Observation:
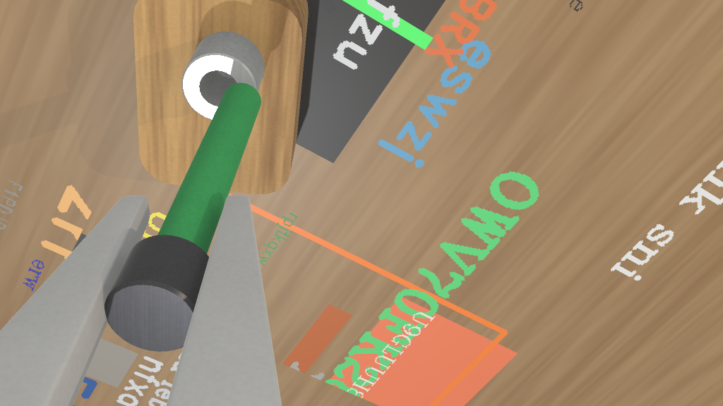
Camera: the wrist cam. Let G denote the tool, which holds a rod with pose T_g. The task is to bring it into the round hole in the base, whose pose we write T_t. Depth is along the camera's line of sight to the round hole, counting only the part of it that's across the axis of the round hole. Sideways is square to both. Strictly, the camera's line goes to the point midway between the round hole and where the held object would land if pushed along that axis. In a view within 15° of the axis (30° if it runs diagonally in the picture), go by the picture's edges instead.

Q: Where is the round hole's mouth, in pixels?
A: (219, 88)
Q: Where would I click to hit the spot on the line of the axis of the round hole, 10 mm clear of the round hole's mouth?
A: (210, 108)
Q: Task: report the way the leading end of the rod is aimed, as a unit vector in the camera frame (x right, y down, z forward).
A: [0.05, -0.55, 0.83]
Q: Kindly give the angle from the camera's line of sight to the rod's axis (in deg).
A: 28°
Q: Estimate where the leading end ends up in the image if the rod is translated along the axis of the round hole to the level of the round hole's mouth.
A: (244, 94)
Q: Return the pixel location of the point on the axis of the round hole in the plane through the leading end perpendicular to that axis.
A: (217, 92)
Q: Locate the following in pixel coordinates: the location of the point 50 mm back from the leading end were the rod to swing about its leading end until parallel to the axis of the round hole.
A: (198, 225)
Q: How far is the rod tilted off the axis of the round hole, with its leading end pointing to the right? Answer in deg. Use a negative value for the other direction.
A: +1
